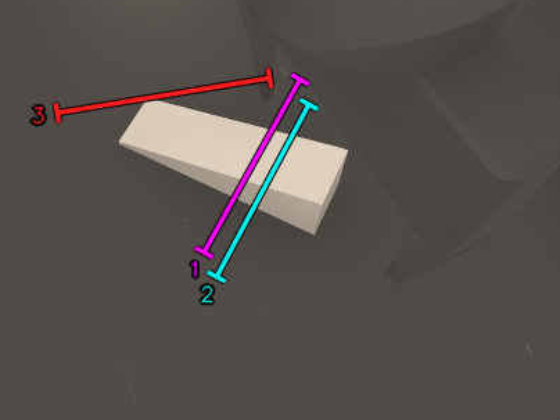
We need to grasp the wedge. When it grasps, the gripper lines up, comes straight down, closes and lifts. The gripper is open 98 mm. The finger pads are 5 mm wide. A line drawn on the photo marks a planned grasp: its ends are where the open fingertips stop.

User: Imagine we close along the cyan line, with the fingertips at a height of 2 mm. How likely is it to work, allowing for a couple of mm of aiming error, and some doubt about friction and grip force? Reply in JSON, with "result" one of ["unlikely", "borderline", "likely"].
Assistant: {"result": "likely"}
